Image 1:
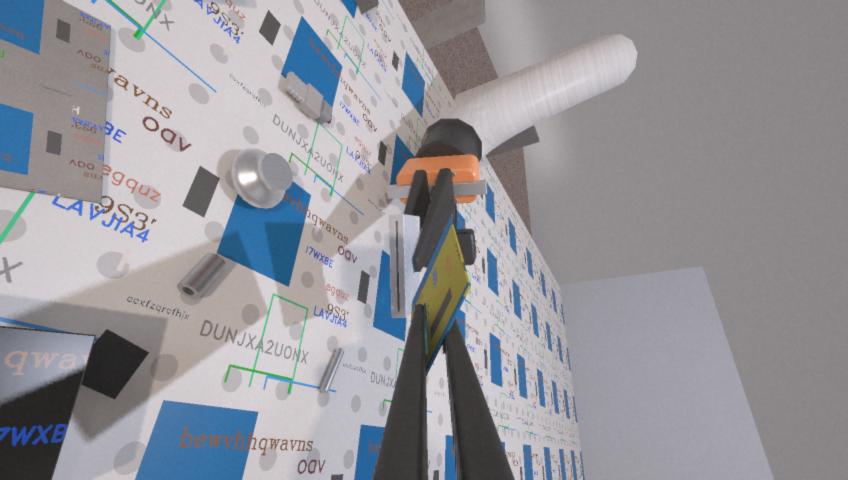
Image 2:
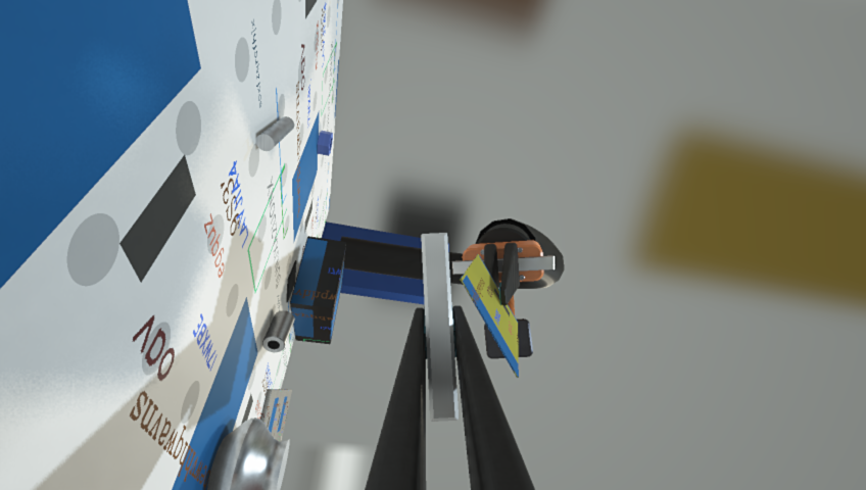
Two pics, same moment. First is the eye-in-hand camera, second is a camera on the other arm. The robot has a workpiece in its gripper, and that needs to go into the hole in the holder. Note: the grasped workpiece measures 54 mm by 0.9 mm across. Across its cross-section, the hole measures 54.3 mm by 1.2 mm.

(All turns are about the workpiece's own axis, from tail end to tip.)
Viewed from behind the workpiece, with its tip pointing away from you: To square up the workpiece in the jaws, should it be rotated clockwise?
no

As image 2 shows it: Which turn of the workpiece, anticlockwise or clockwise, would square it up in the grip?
clockwise
